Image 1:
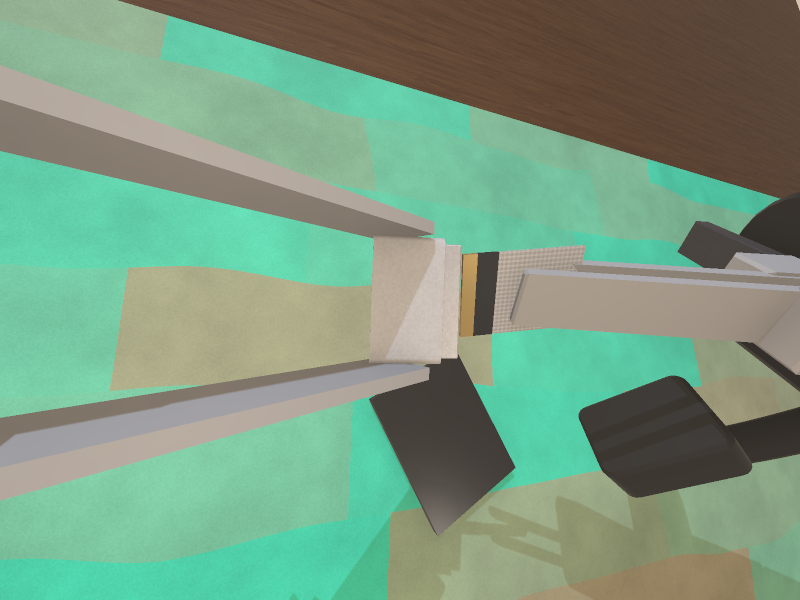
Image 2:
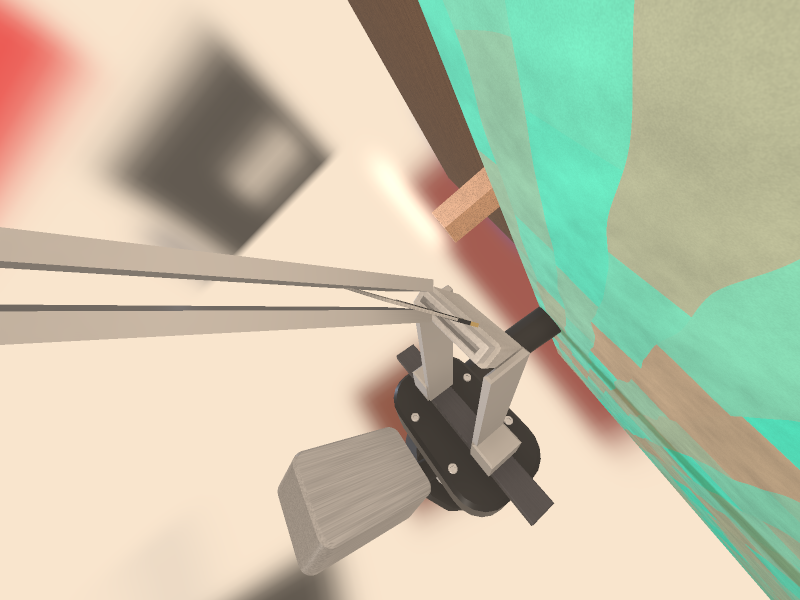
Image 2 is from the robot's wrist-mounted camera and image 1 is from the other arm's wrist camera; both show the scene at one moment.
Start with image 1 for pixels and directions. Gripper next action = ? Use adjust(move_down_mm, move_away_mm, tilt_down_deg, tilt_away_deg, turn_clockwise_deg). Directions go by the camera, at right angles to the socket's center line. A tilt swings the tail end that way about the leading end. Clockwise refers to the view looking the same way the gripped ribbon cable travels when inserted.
adjust(1.2, -1.8, 7, 0, 23)
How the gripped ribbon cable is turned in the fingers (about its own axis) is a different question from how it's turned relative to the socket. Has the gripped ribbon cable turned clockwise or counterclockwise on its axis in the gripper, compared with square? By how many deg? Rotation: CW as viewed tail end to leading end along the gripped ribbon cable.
Clockwise, 10°
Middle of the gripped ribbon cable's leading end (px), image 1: (461, 297)
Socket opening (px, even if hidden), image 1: (456, 301)
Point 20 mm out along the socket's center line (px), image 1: (525, 304)
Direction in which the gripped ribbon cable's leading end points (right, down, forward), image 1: [-0.99, 0.09, -0.08]
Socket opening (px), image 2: (446, 322)
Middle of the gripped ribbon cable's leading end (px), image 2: (444, 315)
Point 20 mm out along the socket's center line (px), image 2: (406, 316)
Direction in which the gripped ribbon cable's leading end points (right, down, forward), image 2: [0.71, 0.20, 0.67]
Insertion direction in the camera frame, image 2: [0.65, 0.14, 0.75]
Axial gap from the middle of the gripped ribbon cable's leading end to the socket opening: 1.7 mm
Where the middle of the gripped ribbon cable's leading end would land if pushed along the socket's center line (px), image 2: (447, 315)
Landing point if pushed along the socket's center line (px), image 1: (455, 297)
